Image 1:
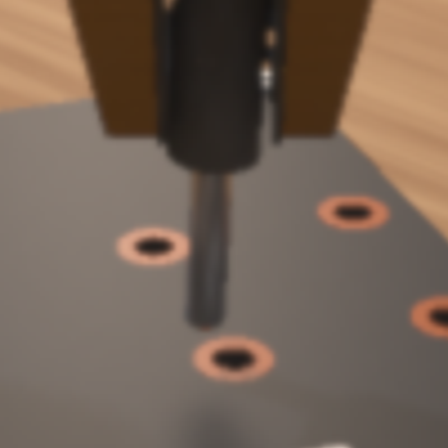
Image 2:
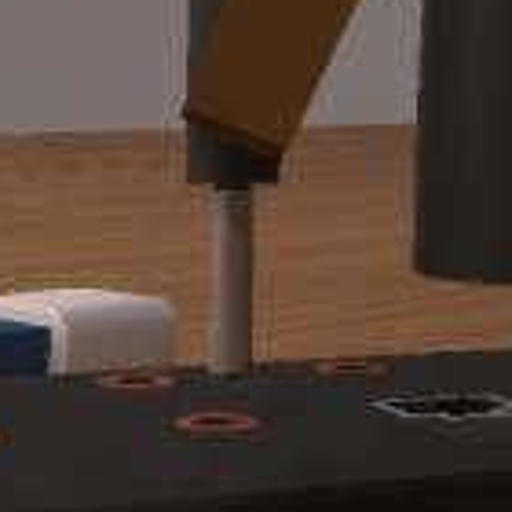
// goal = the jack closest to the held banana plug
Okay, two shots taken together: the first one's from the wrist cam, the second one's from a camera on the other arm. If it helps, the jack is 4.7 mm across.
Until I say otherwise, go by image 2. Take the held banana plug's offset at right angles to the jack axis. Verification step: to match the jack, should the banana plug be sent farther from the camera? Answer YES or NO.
YES
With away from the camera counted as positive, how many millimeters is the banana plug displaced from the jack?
-3.0 mm
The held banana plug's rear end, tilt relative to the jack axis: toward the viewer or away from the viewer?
Away
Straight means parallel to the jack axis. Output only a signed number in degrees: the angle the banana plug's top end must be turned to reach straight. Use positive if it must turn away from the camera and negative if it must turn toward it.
-2
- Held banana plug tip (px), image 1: (204, 323)
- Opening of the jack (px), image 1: (234, 359)
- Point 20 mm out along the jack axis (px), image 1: (237, 177)
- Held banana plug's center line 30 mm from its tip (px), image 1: (220, 28)
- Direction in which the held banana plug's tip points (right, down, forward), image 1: [-0.05, 0.80, 0.59]
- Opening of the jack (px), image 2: (217, 422)
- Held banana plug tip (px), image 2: (230, 377)
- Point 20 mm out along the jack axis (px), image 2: (223, 210)
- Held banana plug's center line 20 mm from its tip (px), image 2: (233, 162)
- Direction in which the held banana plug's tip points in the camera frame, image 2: [-0.01, 1.00, -0.04]
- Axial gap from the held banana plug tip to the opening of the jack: 4.7 mm
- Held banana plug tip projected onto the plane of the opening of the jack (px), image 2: (228, 428)
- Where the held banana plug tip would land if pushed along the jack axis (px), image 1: (204, 364)
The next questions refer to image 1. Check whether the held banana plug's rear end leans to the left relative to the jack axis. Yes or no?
No
